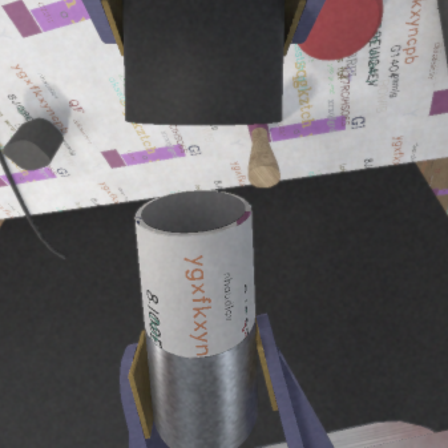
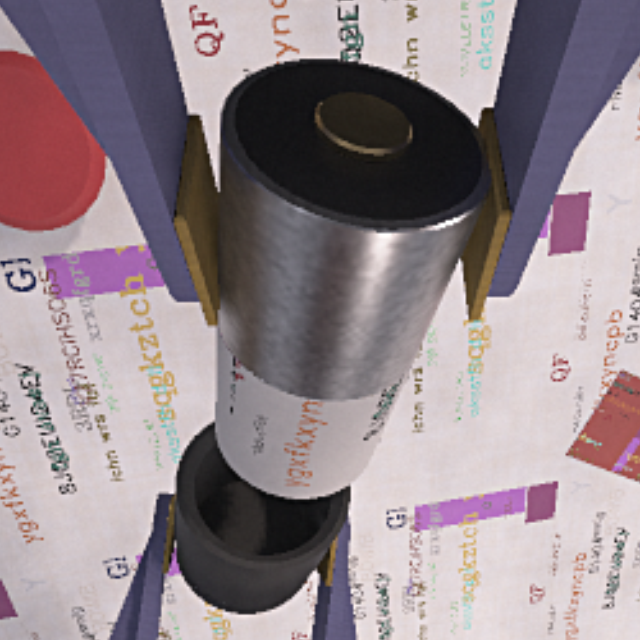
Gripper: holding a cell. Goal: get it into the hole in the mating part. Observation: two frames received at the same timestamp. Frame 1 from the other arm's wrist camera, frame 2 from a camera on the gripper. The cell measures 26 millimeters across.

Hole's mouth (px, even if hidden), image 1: (203,119)
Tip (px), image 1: (193,208)
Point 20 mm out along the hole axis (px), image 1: (203,209)
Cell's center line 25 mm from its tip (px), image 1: (199,308)
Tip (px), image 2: (296,428)
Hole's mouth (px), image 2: (265,484)
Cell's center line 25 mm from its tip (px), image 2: (320,320)
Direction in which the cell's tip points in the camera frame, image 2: [-0.17, 0.50, 0.85]
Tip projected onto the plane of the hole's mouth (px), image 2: (278,480)
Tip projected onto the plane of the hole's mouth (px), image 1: (193,119)
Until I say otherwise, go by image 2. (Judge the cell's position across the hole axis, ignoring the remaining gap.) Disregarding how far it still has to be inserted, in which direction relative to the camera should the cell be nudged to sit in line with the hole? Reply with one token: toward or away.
toward
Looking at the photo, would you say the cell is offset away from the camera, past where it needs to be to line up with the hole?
Yes
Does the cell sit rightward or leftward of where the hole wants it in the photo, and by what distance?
Rightward, 2 mm
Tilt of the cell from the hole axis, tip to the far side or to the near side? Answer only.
Near side
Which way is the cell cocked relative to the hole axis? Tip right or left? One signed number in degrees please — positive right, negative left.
+4
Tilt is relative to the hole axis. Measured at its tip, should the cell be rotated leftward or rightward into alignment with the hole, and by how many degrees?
Leftward, 4°
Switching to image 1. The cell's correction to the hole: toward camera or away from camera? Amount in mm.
Toward camera, 1 mm.
